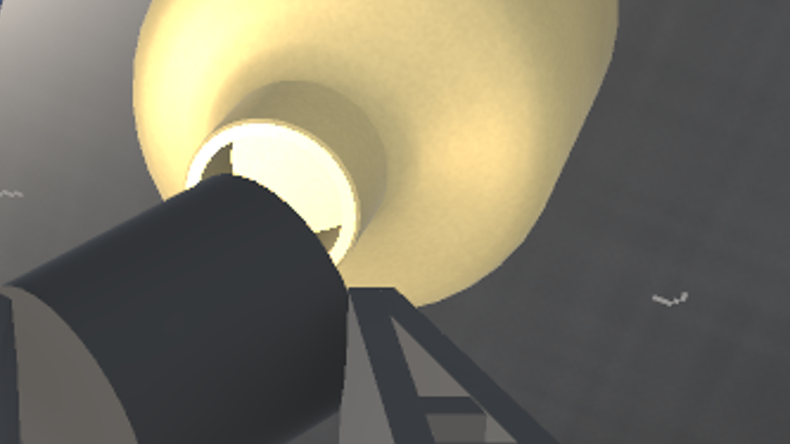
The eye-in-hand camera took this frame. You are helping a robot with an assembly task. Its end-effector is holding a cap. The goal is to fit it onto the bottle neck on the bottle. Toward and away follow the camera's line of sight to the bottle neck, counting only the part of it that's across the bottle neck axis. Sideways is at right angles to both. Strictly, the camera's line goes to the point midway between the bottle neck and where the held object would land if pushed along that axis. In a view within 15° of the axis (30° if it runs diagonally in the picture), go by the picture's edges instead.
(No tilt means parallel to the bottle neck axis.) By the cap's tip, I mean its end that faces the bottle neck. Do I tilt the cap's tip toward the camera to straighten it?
No.
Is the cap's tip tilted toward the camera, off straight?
Yes.
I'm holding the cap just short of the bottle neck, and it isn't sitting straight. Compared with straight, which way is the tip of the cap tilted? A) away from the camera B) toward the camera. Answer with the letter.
B
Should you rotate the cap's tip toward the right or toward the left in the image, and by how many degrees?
Toward the left, 22°
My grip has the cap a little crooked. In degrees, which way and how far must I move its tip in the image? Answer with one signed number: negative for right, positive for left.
22°
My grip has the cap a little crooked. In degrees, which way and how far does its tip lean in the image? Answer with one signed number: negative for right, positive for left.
-22°
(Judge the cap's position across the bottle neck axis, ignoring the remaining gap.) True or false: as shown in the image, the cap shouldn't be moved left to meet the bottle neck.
False
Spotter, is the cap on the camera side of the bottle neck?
Yes
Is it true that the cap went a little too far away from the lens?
No
